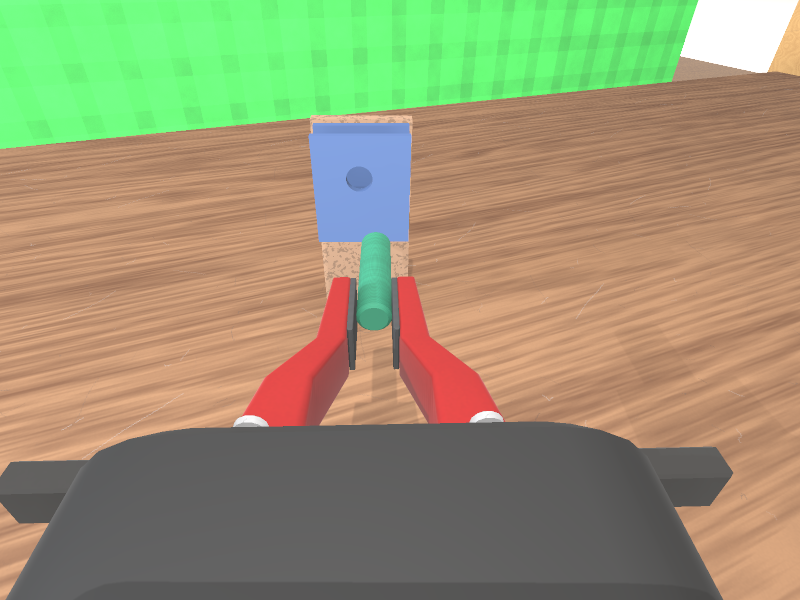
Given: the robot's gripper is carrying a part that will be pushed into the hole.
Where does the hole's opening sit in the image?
(359, 179)
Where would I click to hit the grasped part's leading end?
(376, 243)
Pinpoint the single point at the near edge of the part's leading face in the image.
(376, 233)
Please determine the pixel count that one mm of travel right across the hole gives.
2.7
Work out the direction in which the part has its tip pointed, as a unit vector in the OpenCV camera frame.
[-0.02, -0.60, 0.80]
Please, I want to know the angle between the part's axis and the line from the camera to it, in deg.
30 deg
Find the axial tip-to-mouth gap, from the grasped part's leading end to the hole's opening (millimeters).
37.1 mm
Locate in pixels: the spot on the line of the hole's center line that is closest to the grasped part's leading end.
(355, 227)
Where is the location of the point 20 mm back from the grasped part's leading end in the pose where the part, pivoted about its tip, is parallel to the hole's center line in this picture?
(375, 279)
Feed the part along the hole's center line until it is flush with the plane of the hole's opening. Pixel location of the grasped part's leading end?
(376, 194)
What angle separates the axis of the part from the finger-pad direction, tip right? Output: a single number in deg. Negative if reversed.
1
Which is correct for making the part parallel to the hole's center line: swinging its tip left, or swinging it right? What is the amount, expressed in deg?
left, 1 deg
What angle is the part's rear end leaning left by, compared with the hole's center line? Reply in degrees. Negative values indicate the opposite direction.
1
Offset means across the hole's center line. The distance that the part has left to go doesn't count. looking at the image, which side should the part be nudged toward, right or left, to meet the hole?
left
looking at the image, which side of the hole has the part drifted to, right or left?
right
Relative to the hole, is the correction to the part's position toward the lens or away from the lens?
Toward the lens
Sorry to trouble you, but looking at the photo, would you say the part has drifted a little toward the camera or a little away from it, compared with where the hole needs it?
away
